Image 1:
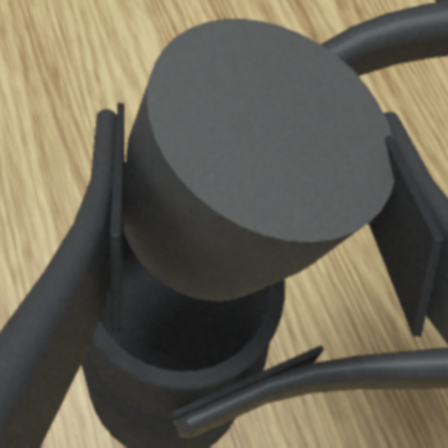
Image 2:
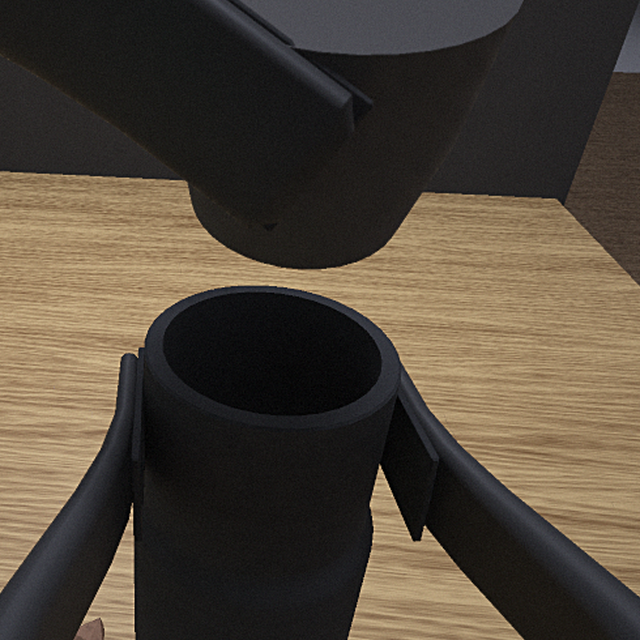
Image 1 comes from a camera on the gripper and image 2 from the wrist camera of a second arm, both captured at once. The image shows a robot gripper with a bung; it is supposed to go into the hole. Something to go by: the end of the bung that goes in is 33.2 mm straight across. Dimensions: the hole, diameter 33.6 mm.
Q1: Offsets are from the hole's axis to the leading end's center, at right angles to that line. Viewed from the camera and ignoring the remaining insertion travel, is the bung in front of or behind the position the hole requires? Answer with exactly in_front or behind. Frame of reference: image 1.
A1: behind

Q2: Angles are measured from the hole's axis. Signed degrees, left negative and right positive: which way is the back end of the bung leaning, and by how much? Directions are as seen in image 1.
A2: +14°

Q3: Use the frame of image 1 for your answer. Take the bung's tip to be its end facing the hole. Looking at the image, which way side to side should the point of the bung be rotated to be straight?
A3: Right

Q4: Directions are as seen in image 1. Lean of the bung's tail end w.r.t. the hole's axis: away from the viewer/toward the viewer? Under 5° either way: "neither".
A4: away

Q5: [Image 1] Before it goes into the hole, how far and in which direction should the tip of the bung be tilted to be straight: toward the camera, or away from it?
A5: 9° away from the camera

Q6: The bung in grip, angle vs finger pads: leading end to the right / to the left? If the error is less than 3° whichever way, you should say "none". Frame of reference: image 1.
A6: left

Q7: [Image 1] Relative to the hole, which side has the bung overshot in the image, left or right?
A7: Right

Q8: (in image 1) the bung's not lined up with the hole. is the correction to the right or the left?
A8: to the left

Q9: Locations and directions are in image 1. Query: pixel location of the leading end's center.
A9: (202, 218)

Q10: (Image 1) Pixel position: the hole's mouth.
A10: (179, 277)

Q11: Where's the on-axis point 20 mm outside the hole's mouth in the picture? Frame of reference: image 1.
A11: (185, 239)

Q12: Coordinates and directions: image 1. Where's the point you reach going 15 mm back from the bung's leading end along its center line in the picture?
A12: (236, 171)

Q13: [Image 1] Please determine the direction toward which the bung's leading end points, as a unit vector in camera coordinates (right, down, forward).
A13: [-0.24, 0.61, 0.76]

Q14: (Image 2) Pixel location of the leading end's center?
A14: (294, 197)

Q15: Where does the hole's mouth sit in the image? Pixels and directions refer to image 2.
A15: (270, 345)

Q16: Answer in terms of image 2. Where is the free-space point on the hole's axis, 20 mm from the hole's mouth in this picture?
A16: (283, 227)

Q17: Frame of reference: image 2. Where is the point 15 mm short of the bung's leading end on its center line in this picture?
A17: (313, 94)

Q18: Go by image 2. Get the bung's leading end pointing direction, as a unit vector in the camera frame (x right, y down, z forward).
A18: [0.01, 0.66, 0.75]

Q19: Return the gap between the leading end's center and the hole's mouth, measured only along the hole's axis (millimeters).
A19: 25.7

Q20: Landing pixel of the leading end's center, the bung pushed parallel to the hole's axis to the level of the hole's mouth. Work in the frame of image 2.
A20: (274, 356)

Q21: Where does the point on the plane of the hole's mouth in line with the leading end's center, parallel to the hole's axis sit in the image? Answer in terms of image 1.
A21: (192, 270)
